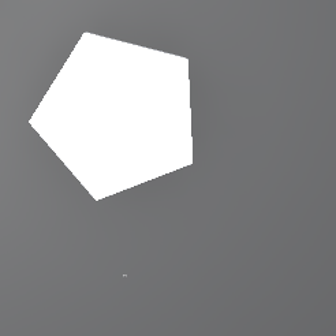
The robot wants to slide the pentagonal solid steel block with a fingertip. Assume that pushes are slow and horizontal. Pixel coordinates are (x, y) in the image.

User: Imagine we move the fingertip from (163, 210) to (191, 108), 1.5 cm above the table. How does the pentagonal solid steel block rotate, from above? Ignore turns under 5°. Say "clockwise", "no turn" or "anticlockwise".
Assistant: anticlockwise

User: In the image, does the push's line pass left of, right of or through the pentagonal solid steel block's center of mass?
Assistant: Right of it

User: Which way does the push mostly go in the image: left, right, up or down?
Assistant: up
